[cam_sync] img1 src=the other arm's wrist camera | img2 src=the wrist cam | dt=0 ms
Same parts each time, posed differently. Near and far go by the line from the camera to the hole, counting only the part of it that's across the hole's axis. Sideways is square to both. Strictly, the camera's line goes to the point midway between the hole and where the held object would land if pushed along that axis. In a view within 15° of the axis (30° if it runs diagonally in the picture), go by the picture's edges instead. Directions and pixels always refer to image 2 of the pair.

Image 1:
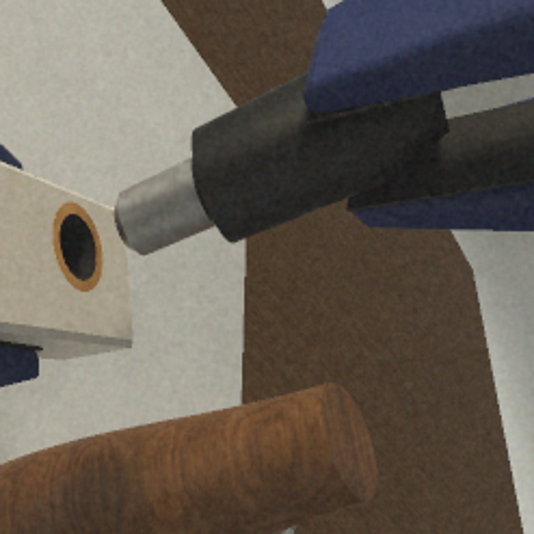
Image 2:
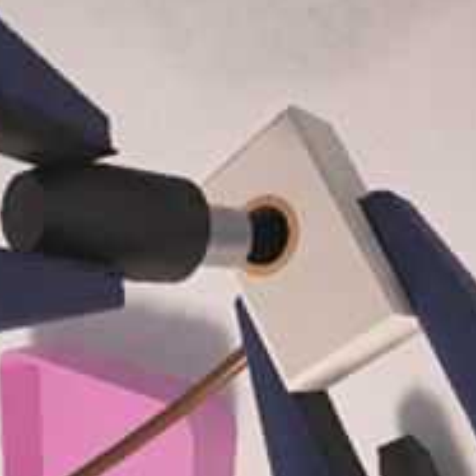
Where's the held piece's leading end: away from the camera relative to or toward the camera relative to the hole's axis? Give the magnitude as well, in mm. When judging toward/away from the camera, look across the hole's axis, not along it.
1 mm toward
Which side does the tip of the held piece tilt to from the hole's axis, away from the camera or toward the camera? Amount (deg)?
9.3 degrees toward
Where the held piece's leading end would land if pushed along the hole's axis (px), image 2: (264, 245)

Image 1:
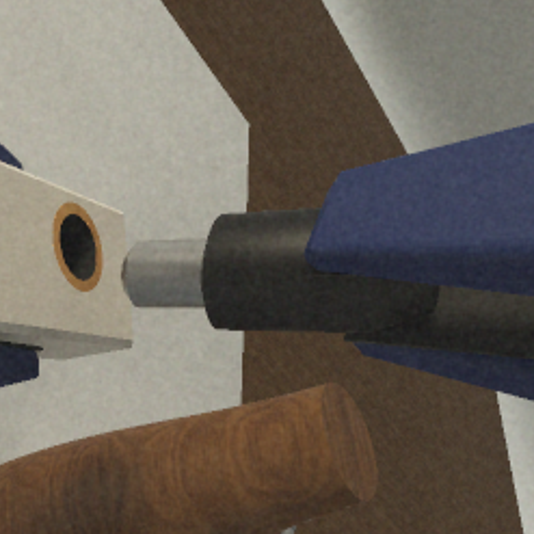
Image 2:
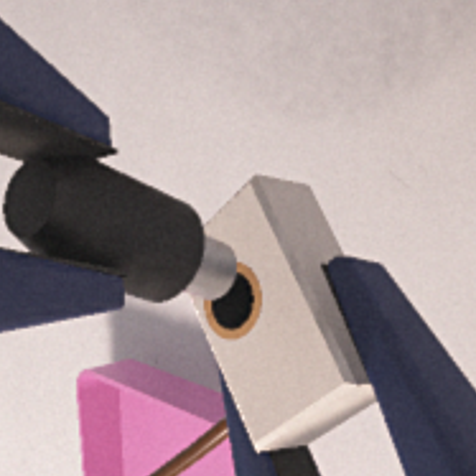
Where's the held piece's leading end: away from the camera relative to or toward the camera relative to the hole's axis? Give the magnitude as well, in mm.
4 mm toward
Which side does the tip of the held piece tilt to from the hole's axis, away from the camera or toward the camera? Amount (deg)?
4.9 degrees away
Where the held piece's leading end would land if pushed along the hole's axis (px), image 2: (250, 275)

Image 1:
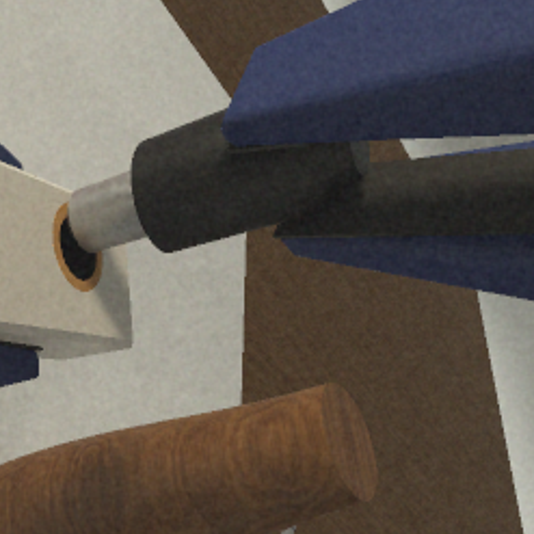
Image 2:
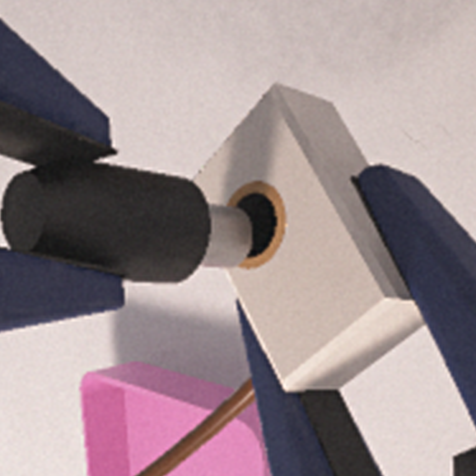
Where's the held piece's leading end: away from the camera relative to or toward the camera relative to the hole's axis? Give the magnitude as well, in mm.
3 mm away
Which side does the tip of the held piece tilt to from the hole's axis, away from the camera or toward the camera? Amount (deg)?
0.2 degrees toward
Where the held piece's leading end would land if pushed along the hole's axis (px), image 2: (236, 238)

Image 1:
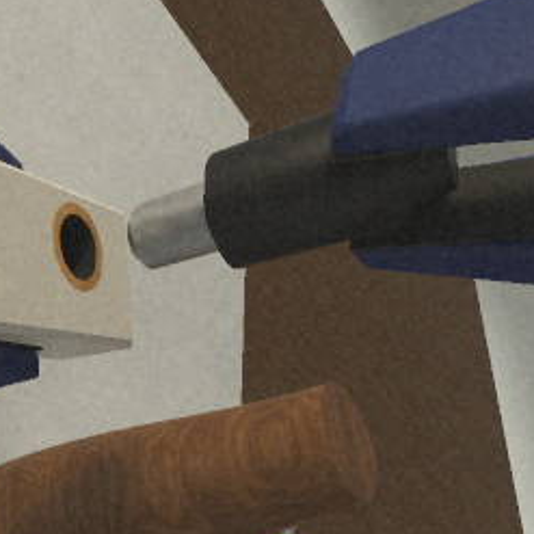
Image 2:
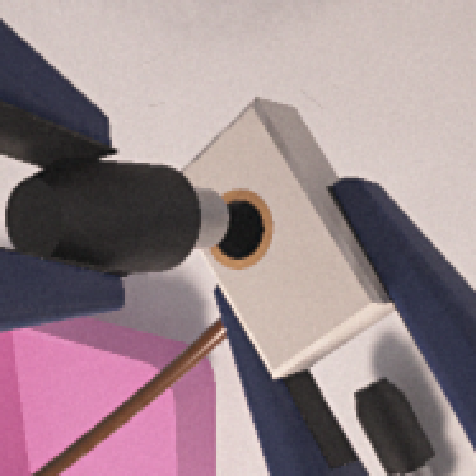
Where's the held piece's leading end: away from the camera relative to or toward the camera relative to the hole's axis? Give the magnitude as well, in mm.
0 mm
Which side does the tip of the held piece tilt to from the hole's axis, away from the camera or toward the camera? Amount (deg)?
2.1 degrees toward
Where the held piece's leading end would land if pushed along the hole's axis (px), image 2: (237, 219)

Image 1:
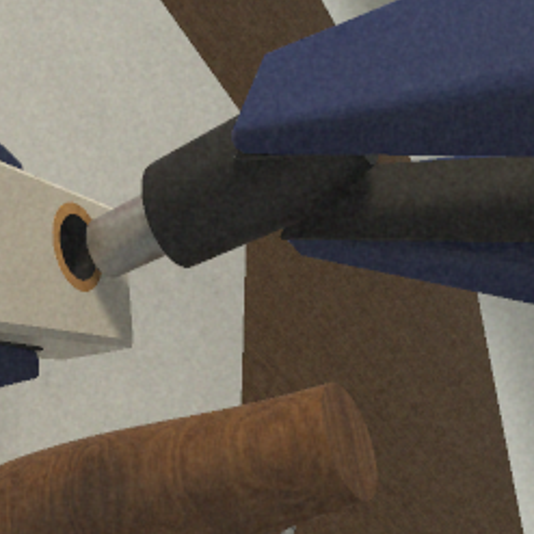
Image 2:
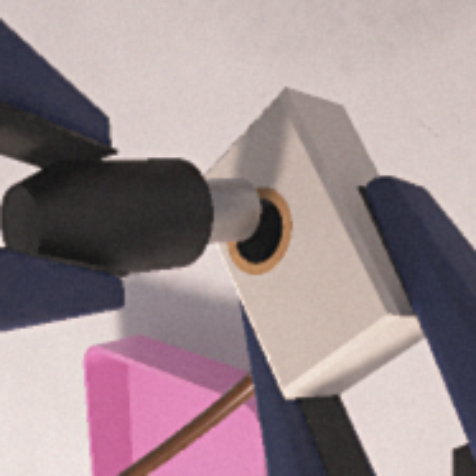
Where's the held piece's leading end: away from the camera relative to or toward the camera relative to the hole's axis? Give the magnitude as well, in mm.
3 mm away
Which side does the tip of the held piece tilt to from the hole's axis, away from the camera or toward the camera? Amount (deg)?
2.5 degrees toward
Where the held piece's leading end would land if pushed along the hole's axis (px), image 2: (249, 209)

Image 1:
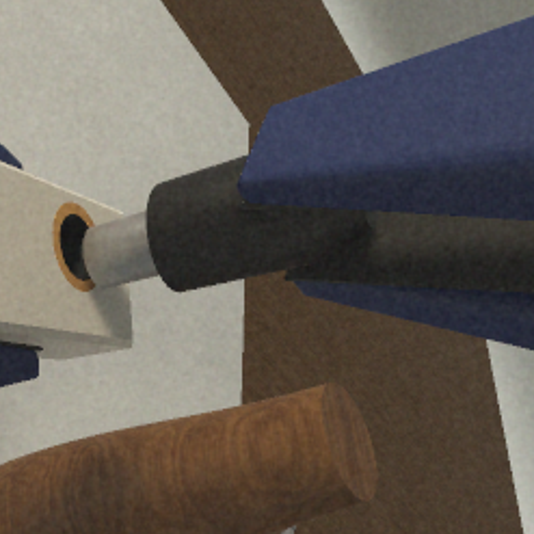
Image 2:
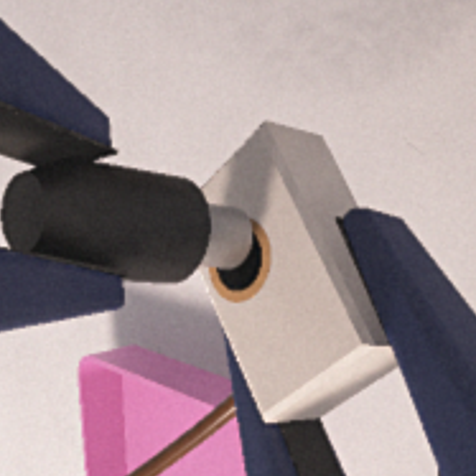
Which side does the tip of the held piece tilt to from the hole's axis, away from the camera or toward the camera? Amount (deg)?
0.0 degrees
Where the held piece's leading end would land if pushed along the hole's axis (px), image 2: (237, 239)
